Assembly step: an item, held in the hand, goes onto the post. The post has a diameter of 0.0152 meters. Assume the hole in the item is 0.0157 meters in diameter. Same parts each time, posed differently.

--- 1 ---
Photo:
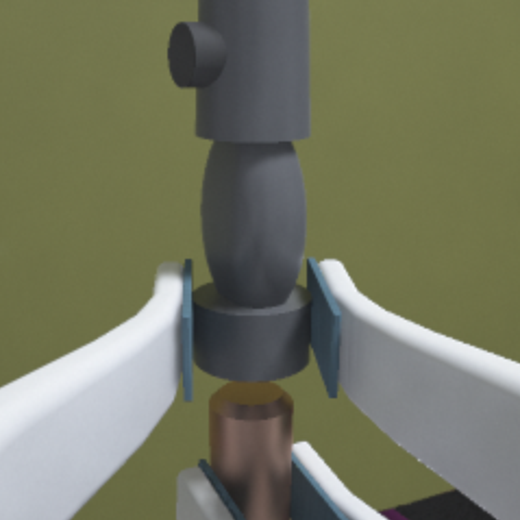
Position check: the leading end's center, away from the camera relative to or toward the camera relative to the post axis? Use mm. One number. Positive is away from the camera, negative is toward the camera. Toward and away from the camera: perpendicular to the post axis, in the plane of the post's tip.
-2

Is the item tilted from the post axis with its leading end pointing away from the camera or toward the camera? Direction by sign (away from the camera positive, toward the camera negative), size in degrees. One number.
0

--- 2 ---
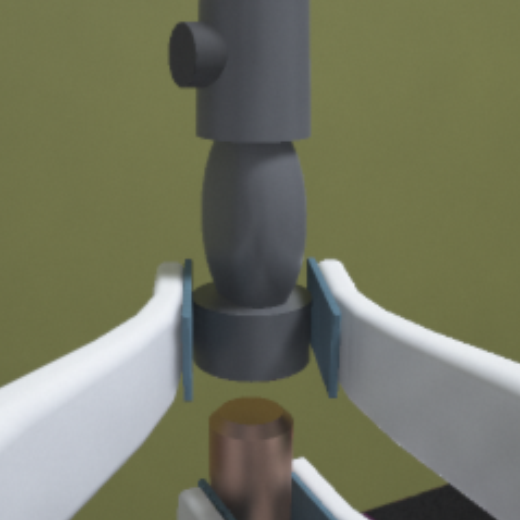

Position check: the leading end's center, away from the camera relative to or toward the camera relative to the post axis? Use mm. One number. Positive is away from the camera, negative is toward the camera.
0

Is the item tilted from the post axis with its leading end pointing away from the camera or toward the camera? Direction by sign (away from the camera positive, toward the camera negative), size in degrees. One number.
0

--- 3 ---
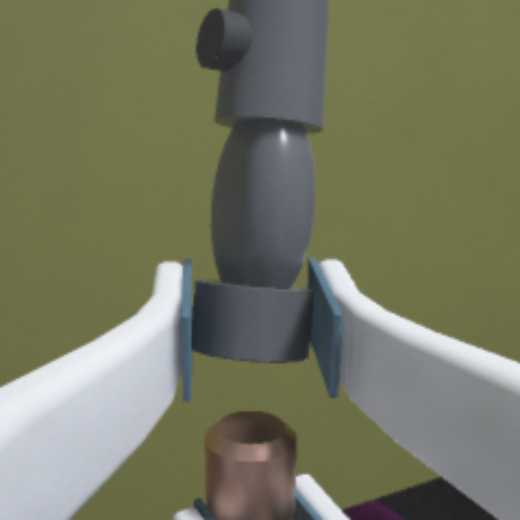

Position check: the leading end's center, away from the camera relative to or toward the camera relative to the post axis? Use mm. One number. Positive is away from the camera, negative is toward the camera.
+10

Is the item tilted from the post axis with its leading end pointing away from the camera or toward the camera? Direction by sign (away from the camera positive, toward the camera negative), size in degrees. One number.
-17

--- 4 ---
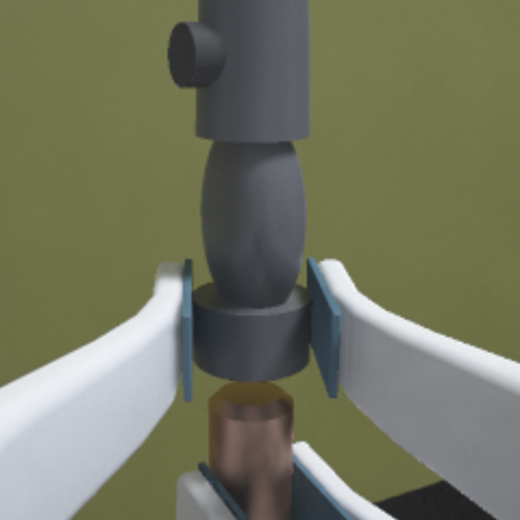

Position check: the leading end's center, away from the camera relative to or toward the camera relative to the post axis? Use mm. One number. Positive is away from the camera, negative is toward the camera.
0

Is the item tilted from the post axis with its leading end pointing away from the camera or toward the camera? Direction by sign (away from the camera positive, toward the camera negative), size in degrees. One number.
0

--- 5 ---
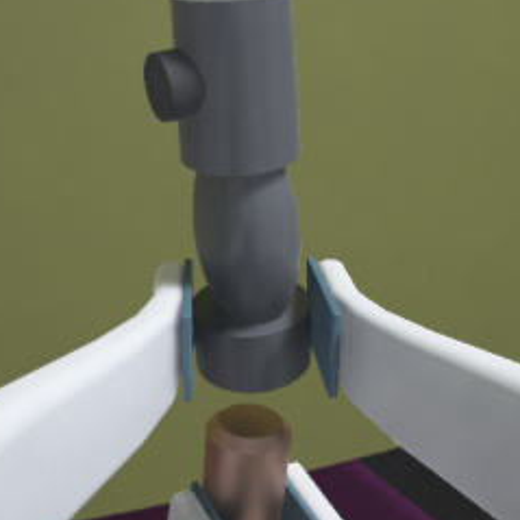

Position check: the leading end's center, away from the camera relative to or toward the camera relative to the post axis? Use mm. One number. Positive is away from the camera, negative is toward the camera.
+6

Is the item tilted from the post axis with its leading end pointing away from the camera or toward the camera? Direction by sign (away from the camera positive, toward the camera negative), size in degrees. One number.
+7

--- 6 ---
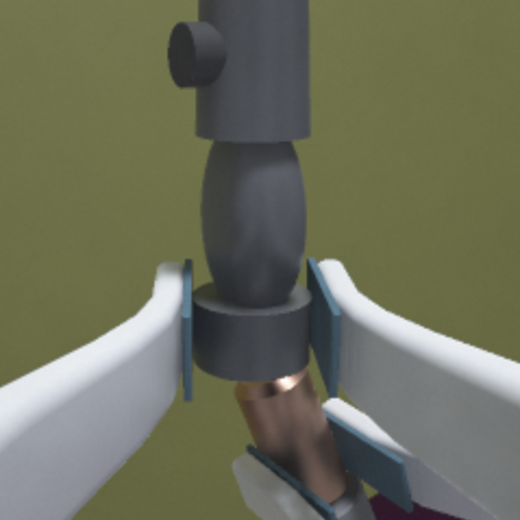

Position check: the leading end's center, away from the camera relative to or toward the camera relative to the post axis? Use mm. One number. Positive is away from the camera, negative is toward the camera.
-15

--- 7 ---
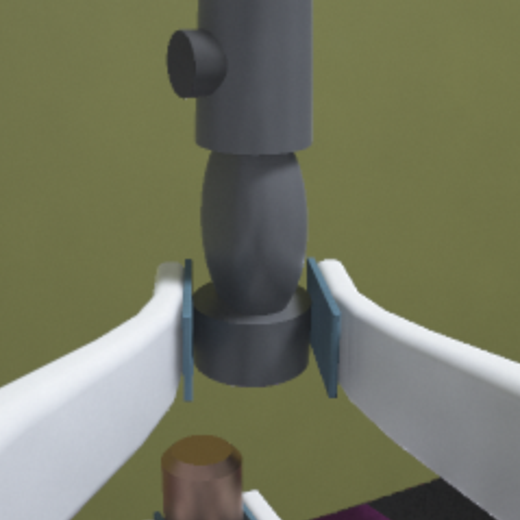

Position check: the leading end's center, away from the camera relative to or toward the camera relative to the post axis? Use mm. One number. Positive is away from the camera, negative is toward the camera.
-2

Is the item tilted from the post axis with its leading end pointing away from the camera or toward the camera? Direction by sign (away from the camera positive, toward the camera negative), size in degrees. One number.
+3
